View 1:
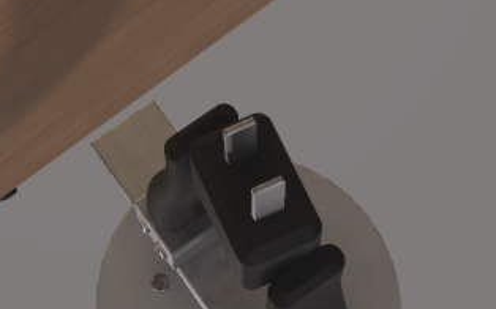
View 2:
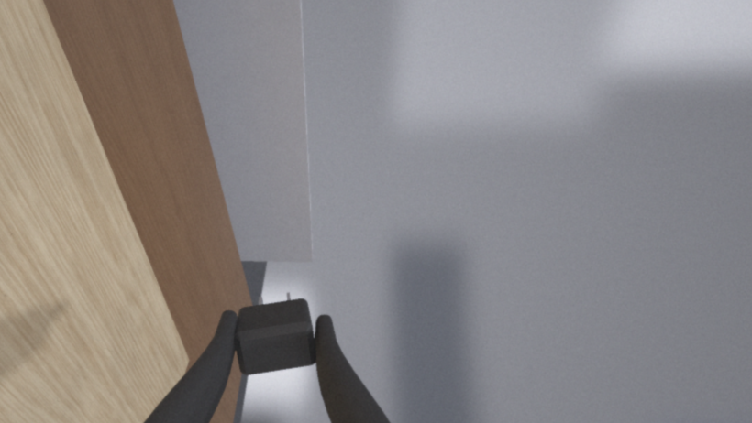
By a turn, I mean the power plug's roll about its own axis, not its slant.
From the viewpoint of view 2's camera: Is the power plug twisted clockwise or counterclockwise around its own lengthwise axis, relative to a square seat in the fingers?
counterclockwise
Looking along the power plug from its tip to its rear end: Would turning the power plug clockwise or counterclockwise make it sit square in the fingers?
counterclockwise
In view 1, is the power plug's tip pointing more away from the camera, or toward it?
toward
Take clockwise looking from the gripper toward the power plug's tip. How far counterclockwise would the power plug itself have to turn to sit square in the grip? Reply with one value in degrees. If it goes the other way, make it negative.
-11
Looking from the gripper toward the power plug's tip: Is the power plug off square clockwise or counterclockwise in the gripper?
counterclockwise
